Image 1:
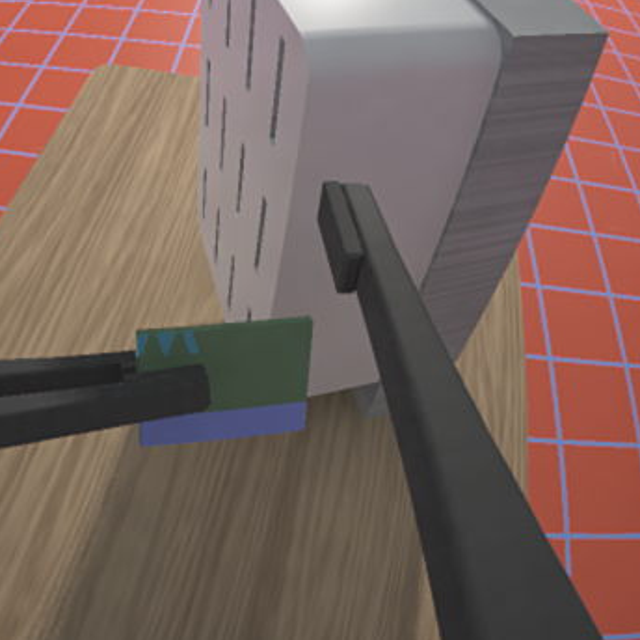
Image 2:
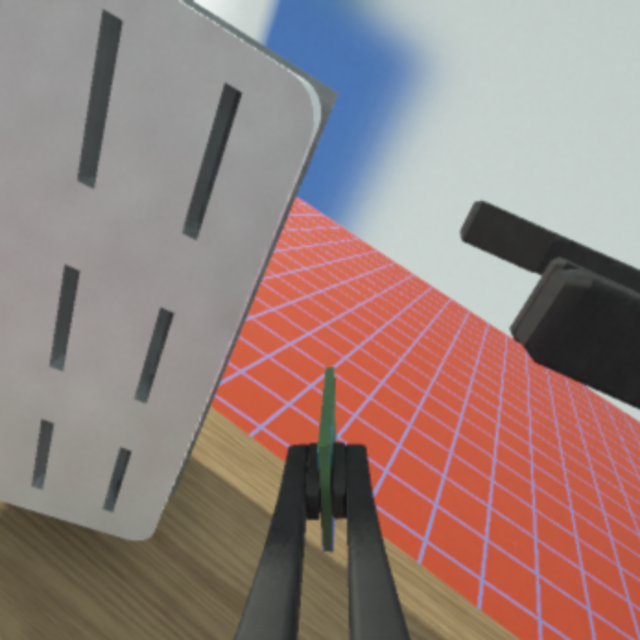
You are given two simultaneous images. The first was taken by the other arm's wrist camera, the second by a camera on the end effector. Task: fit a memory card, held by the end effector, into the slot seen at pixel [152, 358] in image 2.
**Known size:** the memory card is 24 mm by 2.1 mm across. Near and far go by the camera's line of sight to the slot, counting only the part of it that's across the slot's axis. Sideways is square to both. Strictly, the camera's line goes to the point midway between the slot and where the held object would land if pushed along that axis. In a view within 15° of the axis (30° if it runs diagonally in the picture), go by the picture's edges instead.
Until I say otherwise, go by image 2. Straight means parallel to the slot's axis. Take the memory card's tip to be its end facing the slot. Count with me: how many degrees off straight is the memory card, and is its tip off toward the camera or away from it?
4 degrees, away from the camera.

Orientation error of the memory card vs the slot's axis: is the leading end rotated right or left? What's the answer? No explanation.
Right

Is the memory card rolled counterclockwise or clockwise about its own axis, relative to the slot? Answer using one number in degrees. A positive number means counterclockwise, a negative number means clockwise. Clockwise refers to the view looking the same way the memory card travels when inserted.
28

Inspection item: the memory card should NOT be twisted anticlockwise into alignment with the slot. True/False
True

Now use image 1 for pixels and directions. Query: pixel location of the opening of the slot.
(260, 237)

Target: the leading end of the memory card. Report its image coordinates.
(307, 374)

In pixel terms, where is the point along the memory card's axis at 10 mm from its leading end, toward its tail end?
(256, 380)

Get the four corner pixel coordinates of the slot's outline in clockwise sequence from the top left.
(263, 194), (266, 203), (257, 275), (254, 266)

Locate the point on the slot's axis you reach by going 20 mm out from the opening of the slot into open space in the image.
(175, 249)

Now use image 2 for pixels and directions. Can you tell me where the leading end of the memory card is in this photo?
(331, 414)

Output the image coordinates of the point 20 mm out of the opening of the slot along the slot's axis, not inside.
(118, 407)

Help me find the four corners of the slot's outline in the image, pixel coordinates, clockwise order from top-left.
(160, 306), (174, 313), (146, 404), (133, 399)

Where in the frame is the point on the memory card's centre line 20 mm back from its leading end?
(328, 463)

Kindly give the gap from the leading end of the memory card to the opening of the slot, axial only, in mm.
2.2

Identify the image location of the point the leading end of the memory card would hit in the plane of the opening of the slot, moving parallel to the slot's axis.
(331, 409)

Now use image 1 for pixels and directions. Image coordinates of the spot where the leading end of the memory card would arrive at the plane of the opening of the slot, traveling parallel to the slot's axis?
(318, 372)
